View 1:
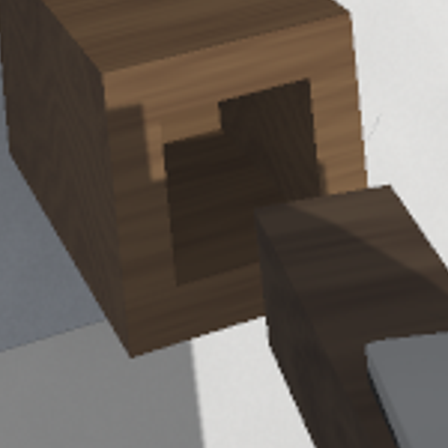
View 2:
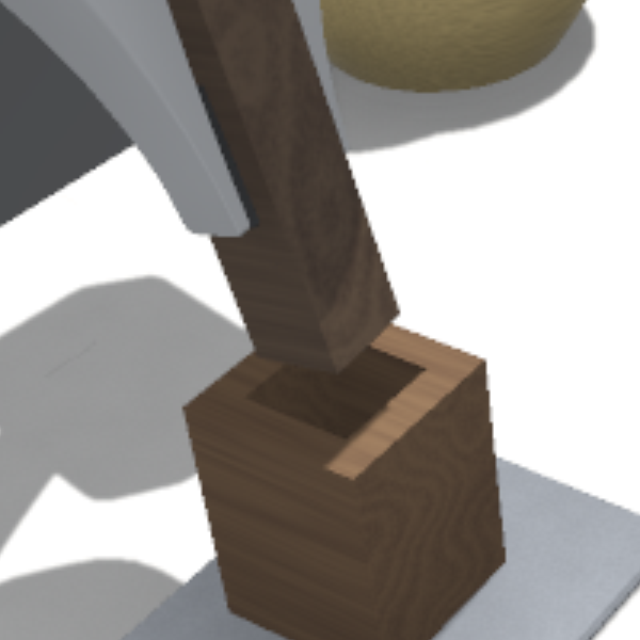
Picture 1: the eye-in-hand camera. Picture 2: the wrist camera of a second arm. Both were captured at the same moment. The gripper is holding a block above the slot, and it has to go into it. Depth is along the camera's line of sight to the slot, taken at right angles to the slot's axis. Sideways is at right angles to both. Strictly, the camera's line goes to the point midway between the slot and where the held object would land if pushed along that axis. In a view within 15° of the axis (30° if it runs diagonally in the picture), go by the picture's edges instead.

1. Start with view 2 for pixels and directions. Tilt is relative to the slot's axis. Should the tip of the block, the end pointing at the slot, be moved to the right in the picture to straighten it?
No
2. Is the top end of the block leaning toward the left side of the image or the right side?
Left side
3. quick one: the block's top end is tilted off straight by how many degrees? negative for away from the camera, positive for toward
-5°
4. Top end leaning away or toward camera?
away
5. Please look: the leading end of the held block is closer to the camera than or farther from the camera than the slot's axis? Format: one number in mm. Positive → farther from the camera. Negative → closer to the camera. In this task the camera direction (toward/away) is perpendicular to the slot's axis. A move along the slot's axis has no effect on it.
-4
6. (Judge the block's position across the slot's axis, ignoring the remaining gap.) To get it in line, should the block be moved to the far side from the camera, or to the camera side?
To the far side from the camera, 4 mm.
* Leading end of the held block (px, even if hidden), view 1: [327, 260]
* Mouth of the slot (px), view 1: [243, 180]
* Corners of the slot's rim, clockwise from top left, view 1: [159, 116], [309, 77], [325, 241], [176, 286]
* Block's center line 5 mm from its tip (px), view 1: [346, 294]
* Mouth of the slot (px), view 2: [336, 382]
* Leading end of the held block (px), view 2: [331, 338]
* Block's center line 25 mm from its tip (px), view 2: [275, 190]
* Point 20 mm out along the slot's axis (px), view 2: [318, 273]
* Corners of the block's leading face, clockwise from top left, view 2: [265, 359], [323, 305], [395, 318], [338, 374]
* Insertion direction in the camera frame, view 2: [-0.02, 0.78, 0.63]
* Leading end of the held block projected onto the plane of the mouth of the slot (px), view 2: [341, 400]
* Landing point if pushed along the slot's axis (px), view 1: [271, 198]
